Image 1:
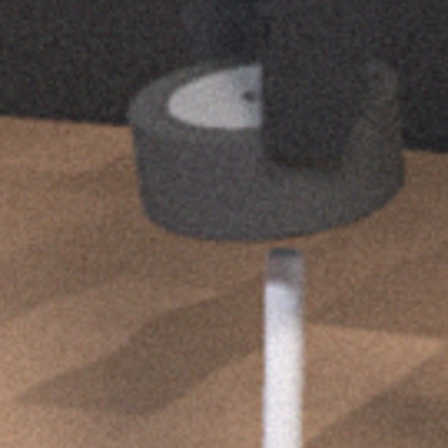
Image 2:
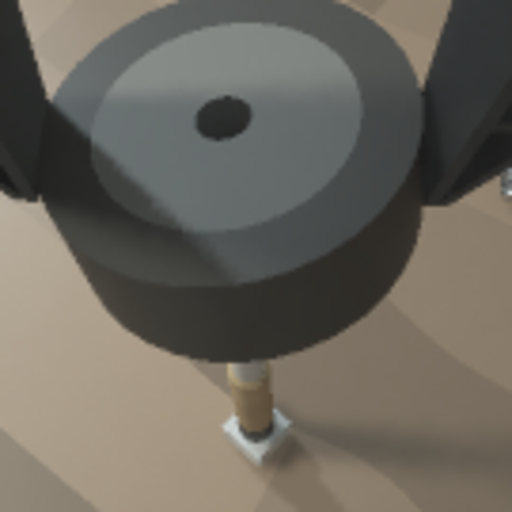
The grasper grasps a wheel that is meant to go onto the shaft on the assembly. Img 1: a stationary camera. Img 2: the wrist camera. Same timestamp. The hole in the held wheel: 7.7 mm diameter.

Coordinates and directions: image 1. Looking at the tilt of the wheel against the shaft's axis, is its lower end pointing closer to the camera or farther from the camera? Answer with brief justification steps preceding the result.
If it were straight, the wheel would be seen about 78° from end-on
It's seen about 69° from end-on
Its top leans 78 - 69 = 9° closer to the camera, so its lower end points farther from the camera
Answer: farther
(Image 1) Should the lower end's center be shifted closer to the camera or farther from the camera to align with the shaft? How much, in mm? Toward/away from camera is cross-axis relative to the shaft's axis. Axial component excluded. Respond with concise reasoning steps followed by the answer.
Image 1: lower end at (272, 192), shaft at (285, 251)
Image 2: lower end at (247, 208), shaft at (232, 251)
Let g be the gap along the axis, d the offset away from image 1's camera, and s the offset to the right in image 1
s ≈ -2.4 mm
In image 1 it looks 11.3 mm out along the axis: 0.97 g + 0.23 d = 11.3
In image 2 it looks 3.1 mm across the axis (right is positive): 0.92 d - 0.39 s = 3.1
Solving: g = 11.1 mm, d = 2.4 mm
Answer: closer, 2.4 mm
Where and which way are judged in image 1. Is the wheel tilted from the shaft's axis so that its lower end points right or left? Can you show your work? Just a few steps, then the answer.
Lower end at (272, 192)
10 mm back along its center line: (267, 143)
If it were straight, that would be at (273, 141)
The difference has a component of 5.6 px left
At about 5.2 px/mm, that's 5.6 / 5.2 = 1.1 mm
Its top leans asin(1.1 / 10) = 6° that way, so its lower end points right
Answer: right
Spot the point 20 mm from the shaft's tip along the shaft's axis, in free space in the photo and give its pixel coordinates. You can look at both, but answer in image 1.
(286, 149)
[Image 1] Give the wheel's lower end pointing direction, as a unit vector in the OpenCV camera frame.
[0.13, 0.90, 0.41]
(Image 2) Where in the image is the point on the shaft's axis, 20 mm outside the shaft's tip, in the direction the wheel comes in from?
(224, 189)
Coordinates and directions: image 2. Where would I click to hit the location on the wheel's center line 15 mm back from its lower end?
(229, 142)
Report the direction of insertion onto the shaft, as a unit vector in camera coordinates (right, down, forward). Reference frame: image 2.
[0.05, 0.46, 0.88]
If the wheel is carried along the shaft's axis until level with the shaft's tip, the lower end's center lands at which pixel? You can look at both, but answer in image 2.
(250, 241)
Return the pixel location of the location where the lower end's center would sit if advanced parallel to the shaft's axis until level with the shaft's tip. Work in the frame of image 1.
(272, 248)
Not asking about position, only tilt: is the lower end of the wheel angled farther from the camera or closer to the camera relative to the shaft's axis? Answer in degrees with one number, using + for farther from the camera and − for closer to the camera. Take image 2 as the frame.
-9
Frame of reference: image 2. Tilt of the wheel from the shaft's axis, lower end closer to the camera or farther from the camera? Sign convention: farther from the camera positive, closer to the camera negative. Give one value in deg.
-9
